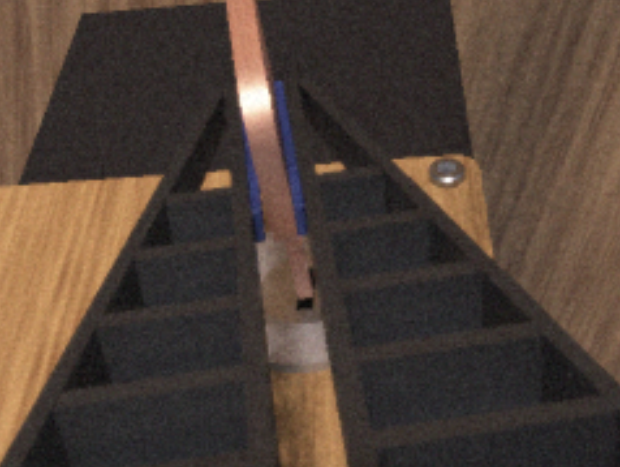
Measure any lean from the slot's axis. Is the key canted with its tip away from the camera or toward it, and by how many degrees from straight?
Tip away from the camera, 10°
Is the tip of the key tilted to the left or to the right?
The tip is tilted to the right.
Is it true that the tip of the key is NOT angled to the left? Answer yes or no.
yes
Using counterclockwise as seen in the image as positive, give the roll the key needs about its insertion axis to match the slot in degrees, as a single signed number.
-8
